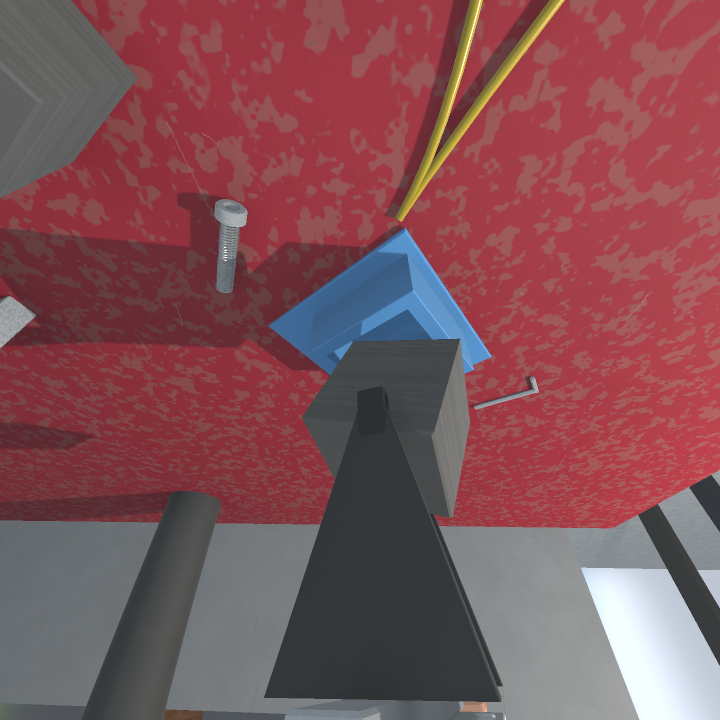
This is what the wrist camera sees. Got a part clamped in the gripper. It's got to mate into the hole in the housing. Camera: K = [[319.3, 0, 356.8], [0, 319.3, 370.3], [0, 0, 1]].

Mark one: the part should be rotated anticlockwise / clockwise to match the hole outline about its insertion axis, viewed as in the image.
anticlockwise
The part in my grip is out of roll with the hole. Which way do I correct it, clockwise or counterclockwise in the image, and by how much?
Counterclockwise, by 20°.
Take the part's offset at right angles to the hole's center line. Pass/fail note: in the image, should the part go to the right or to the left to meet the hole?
To the left
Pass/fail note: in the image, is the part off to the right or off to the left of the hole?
Off to the right
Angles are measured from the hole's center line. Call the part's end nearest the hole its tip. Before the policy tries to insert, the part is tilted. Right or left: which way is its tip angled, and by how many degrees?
Right, 20 degrees
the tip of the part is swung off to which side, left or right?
right
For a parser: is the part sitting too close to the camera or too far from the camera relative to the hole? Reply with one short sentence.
It is too close to the camera.
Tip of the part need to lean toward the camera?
Yes
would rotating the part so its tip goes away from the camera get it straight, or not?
no
